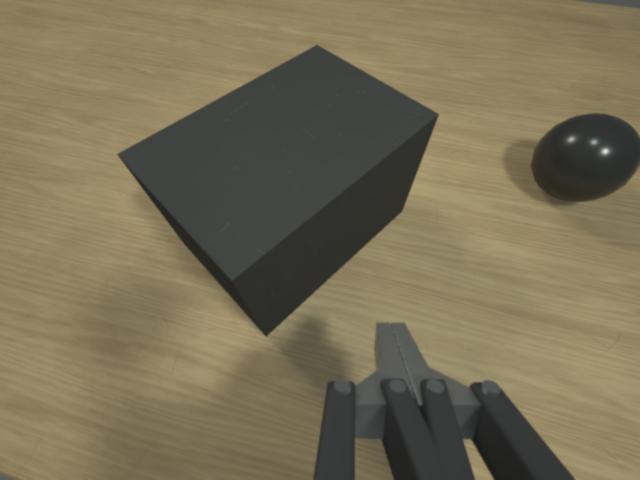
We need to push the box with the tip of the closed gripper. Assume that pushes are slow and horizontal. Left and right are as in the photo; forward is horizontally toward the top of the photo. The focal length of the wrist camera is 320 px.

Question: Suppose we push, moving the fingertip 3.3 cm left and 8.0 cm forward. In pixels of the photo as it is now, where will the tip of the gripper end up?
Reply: [306, 175]

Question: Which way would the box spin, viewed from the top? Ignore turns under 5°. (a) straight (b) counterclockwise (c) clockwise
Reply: a

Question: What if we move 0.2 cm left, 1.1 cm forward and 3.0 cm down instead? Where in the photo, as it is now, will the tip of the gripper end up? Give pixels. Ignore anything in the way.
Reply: [370, 328]

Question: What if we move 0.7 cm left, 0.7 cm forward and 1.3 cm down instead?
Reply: [366, 326]

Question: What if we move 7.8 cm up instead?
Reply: [475, 224]

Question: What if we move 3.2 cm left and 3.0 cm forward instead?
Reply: [307, 265]

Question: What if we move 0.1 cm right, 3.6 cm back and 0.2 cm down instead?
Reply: [403, 448]

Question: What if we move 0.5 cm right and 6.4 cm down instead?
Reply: [375, 364]
